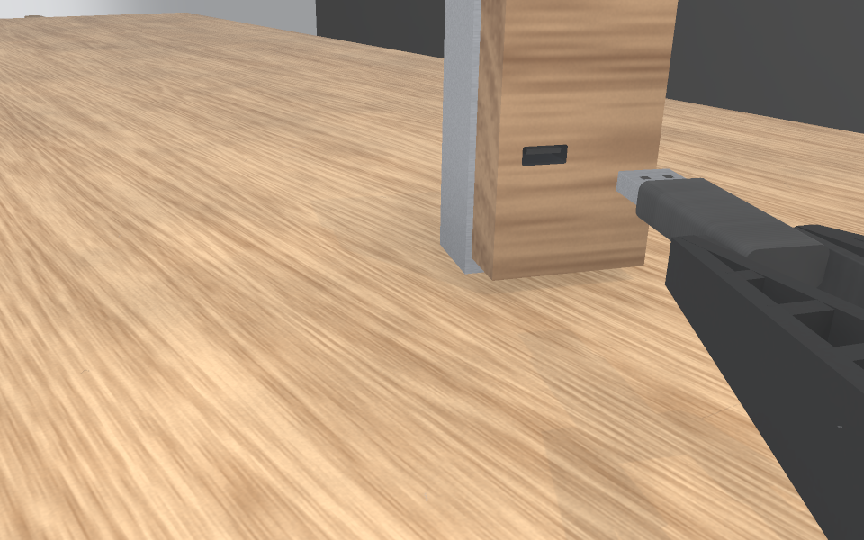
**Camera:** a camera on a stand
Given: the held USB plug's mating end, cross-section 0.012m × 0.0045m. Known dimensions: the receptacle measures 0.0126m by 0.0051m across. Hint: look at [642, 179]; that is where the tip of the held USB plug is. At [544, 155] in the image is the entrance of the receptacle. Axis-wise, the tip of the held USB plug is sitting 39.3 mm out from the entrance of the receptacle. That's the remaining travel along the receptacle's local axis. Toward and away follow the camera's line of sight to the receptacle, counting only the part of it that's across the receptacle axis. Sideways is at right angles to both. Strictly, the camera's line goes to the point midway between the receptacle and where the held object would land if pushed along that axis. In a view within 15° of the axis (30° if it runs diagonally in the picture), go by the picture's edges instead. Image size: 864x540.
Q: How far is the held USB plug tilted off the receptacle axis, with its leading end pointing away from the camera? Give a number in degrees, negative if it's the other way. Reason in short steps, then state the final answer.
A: If it were straight, the held USB plug would be seen about 35° from end-on
It's seen about 33° from end-on
Its back end leans 35 - 33 = 2° closer to the camera, so its leading end points farther from the camera
Final answer: 2
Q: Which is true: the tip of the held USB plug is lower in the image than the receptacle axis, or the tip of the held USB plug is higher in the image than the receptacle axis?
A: higher
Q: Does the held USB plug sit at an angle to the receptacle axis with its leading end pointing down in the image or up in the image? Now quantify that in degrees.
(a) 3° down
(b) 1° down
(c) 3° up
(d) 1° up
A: c
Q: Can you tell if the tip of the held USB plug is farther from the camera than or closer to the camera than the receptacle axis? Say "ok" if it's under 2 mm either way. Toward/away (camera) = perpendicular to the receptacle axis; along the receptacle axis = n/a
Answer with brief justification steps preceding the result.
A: Leading end at [642, 179], receptacle at [544, 155]
Gap along the axis ≈ 39.3 mm
Pushed straight in, it lands at [564, 139]
Its miss has a component of 8.9 px farther from the camera
Scale that way ≈ 3.41 px/mm
Offset = 8.9 / 3.41 = 2.6 mm
Final answer: farther
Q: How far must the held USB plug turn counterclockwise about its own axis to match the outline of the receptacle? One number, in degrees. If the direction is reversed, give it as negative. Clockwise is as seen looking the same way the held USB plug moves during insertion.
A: 0
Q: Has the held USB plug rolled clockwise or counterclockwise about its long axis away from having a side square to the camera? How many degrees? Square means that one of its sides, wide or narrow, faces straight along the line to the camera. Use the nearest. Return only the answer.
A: counterclockwise, 31°
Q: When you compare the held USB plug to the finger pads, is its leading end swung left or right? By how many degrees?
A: right, 3°
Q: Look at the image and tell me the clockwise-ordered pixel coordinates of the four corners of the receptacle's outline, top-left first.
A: [522, 146], [567, 144], [566, 163], [521, 166]
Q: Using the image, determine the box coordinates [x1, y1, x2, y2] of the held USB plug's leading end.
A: [615, 168, 669, 191]
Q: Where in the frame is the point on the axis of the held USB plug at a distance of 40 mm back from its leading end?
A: [753, 249]
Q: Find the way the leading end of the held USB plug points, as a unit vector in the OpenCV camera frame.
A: [-0.23, -0.40, 0.89]
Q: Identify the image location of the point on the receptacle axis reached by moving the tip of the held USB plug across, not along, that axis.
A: [618, 199]
